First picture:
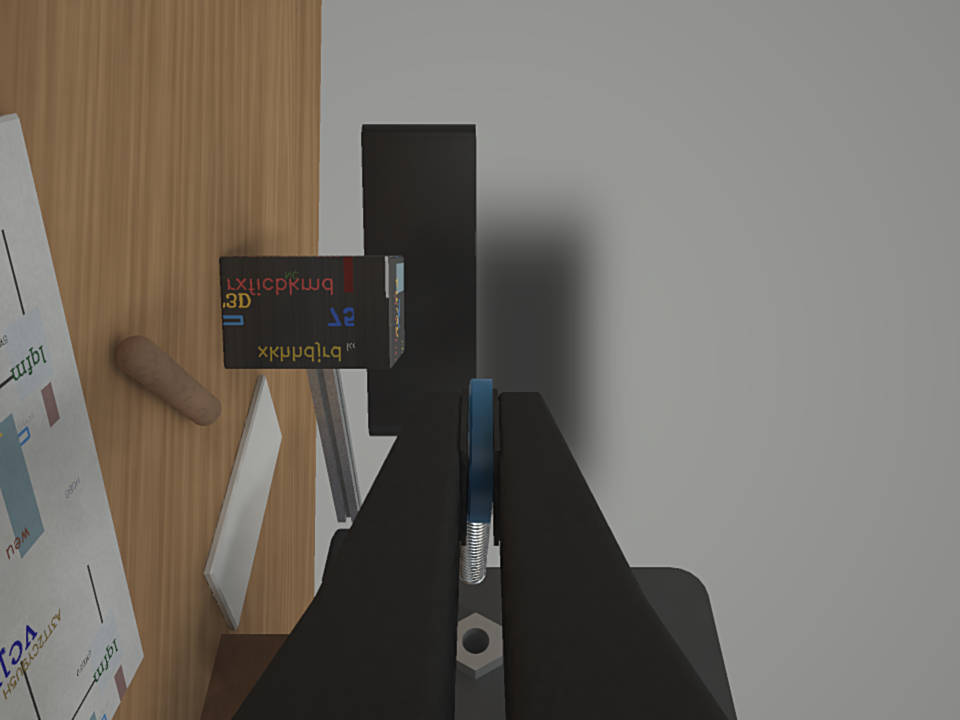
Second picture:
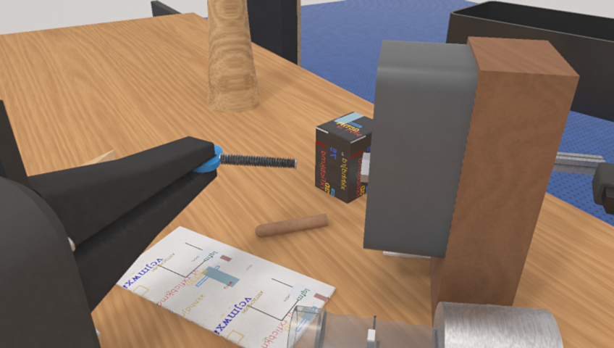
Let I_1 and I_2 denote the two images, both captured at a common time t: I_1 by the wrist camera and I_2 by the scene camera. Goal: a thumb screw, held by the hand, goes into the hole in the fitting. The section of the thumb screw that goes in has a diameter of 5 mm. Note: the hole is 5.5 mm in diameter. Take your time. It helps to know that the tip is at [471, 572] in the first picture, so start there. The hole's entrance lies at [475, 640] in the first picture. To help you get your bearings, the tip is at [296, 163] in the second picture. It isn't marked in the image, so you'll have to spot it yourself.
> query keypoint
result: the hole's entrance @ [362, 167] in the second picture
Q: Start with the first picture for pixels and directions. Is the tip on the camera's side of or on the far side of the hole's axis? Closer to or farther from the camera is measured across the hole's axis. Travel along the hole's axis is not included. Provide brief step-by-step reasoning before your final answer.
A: The first picture: tip at [471, 572], hole at [475, 640]
The second picture: tip at [296, 163], hole at [362, 167]
Let g be the gap along the axis, d the offset away from the first picture's camera, and s the offset to the right in the first picture
s ≈ -0.6 mm
In the first picture it looks 11.3 mm out along the axis: 0.45 g + 0.89 d = 11.3
In the second picture it looks 27.8 mm out along the axis: 1.0 g - 0.04 d + 0.02 s = 27.8
Solving: g = 27.8 mm, d = -1.3 mm
Answer: camera's side
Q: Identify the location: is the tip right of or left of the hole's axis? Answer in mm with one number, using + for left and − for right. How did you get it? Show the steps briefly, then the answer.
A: Tip at [471, 572], hole at [475, 640]
Gap along the axis ≈ 27.8 mm
Pushed straight in, it lands at [472, 647]
Its miss has a component of 2.9 px left
Scale that way ≈ 5.01 px/mm
Offset = 2.9 / 5.01 = 0.6 mm
Answer: +0.6
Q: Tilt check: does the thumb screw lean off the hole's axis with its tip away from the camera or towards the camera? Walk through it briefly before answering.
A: If it were straight, the thumb screw would be seen about 31° from end-on
It's seen about 24° from end-on
Its back end leans 31 - 24 = 7° towards the camera, so its tip points away from the camera
Answer: away
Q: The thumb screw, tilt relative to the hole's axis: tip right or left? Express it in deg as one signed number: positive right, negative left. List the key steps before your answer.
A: Tip at [471, 572]
30 mm back along its center line: [477, 484]
If it were straight, that would be at [470, 462]
The difference has a component of 6.8 px right
At about 6.81 px/mm, that's 6.8 / 6.81 = 1.0 mm
Its back end leans asin(1.0 / 30) = 2° that way, so its tip points left
Answer: -2
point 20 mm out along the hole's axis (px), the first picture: [475, 588]
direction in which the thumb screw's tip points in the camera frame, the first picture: [-0.04, 0.63, 0.78]
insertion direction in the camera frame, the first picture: [0.00, 0.72, 0.69]
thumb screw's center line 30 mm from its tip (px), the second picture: [226, 159]
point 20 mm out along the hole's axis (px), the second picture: [315, 162]
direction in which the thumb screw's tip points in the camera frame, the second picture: [1.00, 0.06, -0.03]
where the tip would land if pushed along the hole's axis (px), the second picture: [361, 170]
